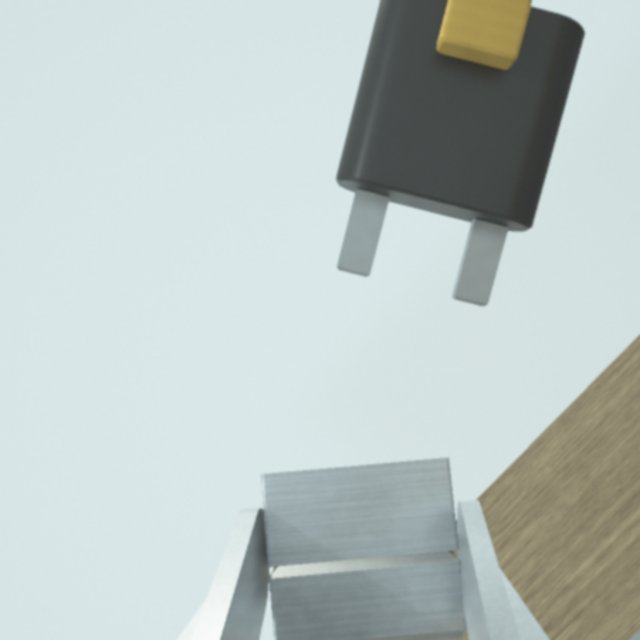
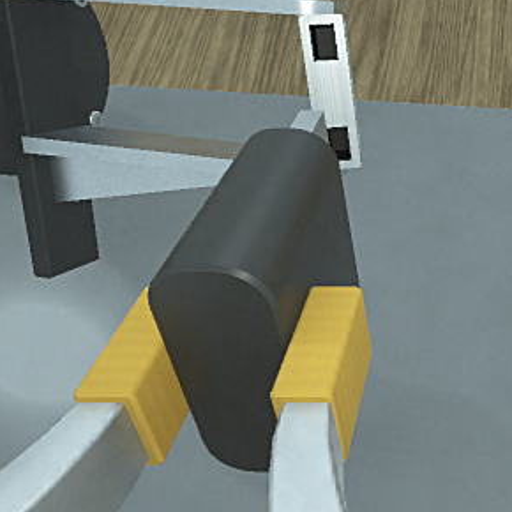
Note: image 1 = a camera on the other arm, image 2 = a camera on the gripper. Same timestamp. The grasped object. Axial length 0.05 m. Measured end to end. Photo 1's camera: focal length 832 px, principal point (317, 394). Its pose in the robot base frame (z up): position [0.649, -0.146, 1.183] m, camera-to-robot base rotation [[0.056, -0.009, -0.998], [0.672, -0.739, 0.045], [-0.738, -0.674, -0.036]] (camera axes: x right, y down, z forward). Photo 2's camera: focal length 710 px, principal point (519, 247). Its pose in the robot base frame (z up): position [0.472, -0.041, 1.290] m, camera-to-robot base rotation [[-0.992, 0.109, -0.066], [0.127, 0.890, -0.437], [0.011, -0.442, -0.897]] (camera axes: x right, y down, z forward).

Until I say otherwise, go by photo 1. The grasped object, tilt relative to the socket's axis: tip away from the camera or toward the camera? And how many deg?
Away, 11°
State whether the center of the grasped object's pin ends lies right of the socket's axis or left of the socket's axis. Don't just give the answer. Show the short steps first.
Tip at (410, 288), socket at (353, 466)
Gap along the axis ≈ 31.4 mm
Pushed straight in, it lands at (428, 459)
Its miss has a component of 75.1 px right
Scale that way ≈ 5.59 px/mm
Offset = 75.1 / 5.59 = 13.4 mm
Answer: Right
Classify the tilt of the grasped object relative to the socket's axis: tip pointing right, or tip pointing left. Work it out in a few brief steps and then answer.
Tip at (410, 288)
30 mm back along its center line: (453, 125)
If it were straight, that would be at (394, 132)
The difference has a component of 56.9 px right
At about 5.5 px/mm, that's 56.9 / 5.5 = 10.3 mm
Its tail end leans asin(10.3 / 30) = 20° that way, so its tip points left
Answer: Left
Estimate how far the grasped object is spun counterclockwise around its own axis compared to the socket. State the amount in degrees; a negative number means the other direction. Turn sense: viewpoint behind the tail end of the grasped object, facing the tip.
-2
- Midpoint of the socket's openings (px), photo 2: (330, 94)
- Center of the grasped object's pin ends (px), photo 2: (325, 180)
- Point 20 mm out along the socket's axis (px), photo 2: (326, 101)
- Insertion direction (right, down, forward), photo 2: [-0.21, -0.27, 0.94]
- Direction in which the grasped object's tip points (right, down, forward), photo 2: [0.00, -0.58, 0.81]
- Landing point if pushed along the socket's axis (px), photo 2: (332, 155)
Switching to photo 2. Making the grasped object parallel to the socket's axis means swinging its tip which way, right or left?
Left
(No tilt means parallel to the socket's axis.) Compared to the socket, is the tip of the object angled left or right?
Right.
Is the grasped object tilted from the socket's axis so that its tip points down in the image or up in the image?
Up
